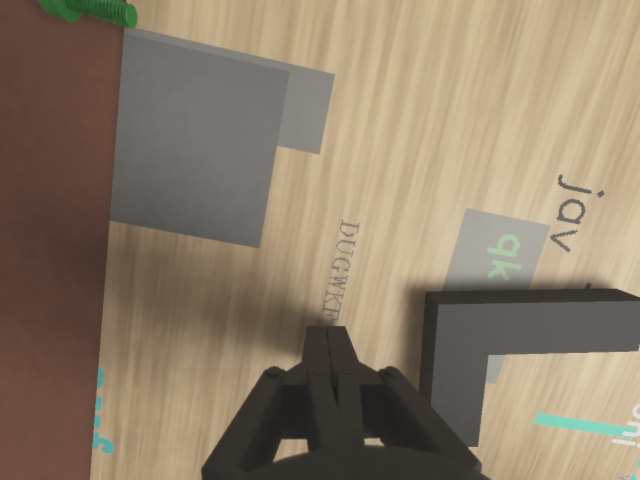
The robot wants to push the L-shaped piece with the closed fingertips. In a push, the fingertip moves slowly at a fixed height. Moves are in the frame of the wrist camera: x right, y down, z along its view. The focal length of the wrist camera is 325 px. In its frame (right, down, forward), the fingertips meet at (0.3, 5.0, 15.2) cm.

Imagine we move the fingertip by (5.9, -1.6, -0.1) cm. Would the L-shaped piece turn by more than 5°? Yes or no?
Yes

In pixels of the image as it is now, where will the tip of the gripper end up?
(451, 313)
